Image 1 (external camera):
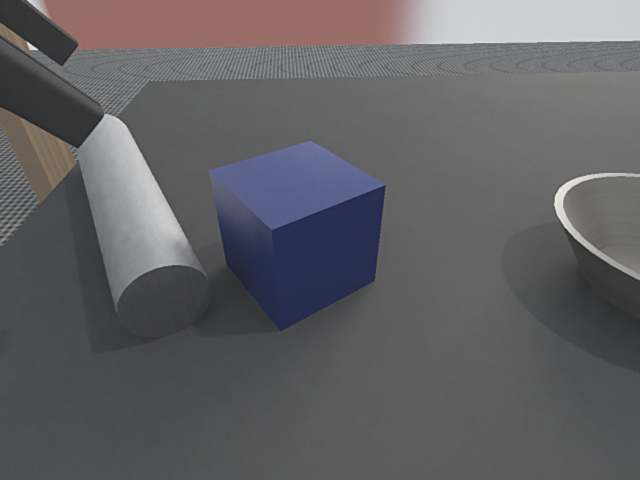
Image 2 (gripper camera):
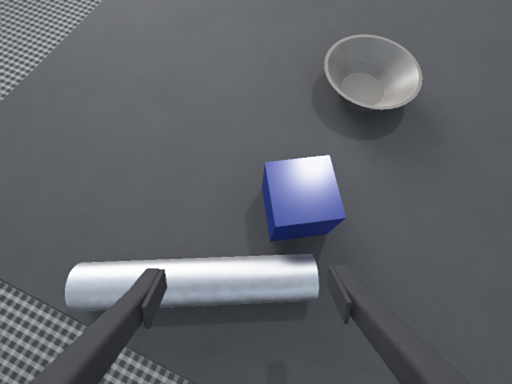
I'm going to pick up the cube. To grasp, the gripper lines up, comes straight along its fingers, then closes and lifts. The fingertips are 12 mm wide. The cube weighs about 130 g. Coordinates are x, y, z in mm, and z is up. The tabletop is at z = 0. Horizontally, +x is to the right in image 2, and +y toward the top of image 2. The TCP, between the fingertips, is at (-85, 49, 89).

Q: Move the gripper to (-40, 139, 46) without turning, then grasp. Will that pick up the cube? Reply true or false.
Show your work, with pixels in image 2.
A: Open fingertips: (250, 164) and (357, 164)
Their height above the table: 46 mm
Way in: clear.
The fingers overlap it by 13 mm from their tips.
Width at the pads: 53 mm
Once gripped, the pads press on it head-on.
Weight: about 130 g
Center of mass: (298, 200)
The pads can hold that.
Answer: true

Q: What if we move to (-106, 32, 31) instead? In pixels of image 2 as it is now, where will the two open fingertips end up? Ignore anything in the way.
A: (155, 309) and (278, 306)

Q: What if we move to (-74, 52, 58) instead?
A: (196, 275) and (329, 273)

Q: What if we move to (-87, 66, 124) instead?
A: (143, 229) and (339, 226)

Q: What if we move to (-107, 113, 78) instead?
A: (149, 176) and (281, 175)

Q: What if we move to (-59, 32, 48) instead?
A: (219, 308) and (351, 305)

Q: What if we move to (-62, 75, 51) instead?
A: (218, 242) and (341, 240)

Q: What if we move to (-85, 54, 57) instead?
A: (180, 273) and (313, 271)

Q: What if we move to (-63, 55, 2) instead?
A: (222, 278) and (325, 276)
